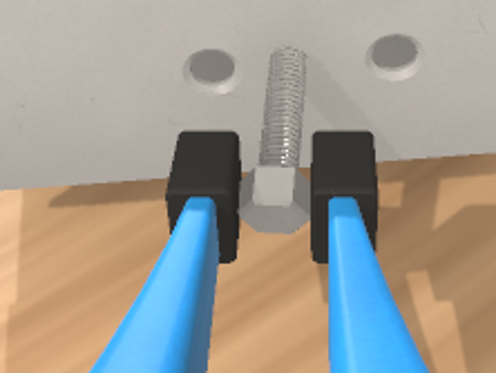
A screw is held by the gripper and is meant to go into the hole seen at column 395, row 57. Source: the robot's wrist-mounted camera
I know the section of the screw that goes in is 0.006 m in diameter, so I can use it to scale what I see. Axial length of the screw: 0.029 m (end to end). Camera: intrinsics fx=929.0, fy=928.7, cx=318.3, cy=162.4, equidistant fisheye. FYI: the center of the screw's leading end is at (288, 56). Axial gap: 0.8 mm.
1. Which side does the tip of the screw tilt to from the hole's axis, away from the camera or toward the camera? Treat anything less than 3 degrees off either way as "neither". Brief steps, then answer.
If it were straight, the screw would be seen about 39° from end-on
It's seen about 52° from end-on
Its tail end leans 52 - 39 = 13° away from the camera, so its tip points toward the camera
Final answer: toward
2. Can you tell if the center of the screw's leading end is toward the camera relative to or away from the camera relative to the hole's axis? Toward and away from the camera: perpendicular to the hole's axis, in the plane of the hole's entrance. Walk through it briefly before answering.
Tip at (288, 56), hole at (395, 57)
Gap along the axis ≈ 0.8 mm
Pushed straight in, it lands at (288, 53)
Its miss has a component of 13.9 px toward the camera
Scale that way ≈ 4.94 px/mm
Offset = 13.9 / 4.94 = 2.8 mm
Final answer: toward
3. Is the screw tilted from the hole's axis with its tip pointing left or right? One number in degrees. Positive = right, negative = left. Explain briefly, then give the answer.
Tip at (288, 56)
20 mm back along its center line: (278, 165)
If it were straight, that would be at (291, 146)
The difference has a component of 16.0 px left
At about 7.01 px/mm, that's 16.0 / 7.01 = 2.3 mm
Its tail end leans asin(2.3 / 20) = 7° that way, so its tip points right
Final answer: 7
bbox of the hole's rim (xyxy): [372, 39, 417, 75]
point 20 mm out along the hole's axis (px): (409, 145)
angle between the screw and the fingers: 22 degrees
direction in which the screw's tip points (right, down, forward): [0.06, -0.85, 0.53]
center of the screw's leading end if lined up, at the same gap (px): (395, 61)
